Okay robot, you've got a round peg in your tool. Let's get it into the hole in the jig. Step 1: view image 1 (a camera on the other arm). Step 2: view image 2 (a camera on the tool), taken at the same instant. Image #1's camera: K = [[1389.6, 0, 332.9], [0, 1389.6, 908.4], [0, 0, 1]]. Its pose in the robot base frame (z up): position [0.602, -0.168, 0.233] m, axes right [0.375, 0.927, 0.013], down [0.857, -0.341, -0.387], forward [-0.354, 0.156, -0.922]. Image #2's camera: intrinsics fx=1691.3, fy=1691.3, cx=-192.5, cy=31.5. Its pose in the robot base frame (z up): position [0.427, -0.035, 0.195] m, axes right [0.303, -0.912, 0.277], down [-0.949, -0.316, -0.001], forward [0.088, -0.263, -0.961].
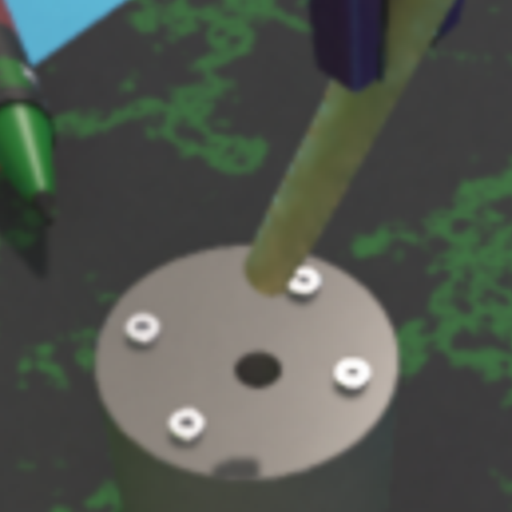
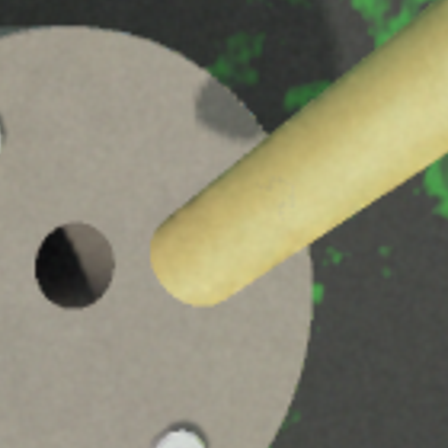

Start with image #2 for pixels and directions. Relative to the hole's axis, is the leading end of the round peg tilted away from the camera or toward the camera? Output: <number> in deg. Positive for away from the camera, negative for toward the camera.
9
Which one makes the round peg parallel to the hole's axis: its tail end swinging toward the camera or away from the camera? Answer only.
away
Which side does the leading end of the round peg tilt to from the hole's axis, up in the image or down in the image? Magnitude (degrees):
down, 24°
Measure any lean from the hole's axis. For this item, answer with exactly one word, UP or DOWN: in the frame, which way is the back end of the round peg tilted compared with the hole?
UP
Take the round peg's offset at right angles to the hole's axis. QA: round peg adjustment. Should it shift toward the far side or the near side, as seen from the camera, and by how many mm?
Far side, 1 mm
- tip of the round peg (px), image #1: (268, 271)
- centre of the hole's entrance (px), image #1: (258, 369)
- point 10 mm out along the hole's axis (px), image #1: (256, 326)
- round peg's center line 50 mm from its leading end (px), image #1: (372, 75)
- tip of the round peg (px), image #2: (195, 259)
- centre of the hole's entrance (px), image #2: (74, 265)
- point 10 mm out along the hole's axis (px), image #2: (121, 280)
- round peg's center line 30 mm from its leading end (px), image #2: (381, 122)
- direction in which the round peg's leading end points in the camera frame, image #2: [-0.23, 0.43, 0.87]
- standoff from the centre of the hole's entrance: 24 mm
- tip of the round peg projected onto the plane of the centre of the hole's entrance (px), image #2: (73, 227)
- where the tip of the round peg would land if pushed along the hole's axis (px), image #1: (272, 381)
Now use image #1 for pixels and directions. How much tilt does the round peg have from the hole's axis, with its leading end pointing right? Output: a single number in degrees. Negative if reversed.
-16
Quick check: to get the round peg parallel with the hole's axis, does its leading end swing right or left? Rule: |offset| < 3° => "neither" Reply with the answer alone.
right
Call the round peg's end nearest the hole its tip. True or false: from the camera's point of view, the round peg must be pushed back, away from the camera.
True
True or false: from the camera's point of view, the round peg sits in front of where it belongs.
True
